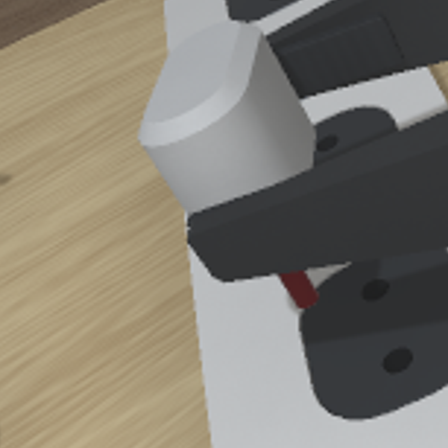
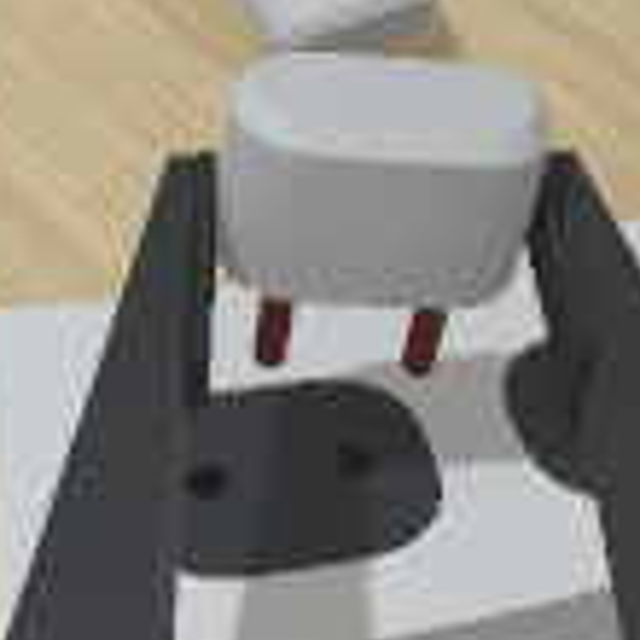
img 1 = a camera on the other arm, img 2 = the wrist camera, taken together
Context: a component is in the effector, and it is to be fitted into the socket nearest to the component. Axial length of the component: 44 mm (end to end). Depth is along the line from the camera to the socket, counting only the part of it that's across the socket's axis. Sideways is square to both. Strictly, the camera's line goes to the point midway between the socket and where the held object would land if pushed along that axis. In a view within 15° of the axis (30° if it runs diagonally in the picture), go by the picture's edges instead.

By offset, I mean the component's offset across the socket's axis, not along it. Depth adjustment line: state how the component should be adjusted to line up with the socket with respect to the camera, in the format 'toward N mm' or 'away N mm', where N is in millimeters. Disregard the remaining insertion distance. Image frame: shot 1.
toward 10.7 mm
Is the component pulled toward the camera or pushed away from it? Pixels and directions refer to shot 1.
pushed
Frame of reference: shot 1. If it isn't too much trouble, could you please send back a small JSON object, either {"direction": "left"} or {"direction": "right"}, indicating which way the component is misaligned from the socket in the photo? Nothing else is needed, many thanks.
{"direction": "left"}
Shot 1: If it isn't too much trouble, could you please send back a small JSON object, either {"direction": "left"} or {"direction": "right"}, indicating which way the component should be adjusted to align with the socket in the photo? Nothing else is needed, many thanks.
{"direction": "right"}
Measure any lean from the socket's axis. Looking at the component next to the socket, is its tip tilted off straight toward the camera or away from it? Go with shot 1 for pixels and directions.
Its tip is tilted off toward the camera.
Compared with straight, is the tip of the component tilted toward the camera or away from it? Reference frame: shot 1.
The tip is tilted 6° toward the camera.
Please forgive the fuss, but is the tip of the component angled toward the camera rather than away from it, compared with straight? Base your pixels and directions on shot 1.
Yes
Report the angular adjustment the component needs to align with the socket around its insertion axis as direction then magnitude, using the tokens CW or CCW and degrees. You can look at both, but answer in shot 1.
CCW 12
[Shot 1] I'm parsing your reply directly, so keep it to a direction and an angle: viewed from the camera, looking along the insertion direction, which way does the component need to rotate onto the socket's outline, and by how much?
counterclockwise 12°
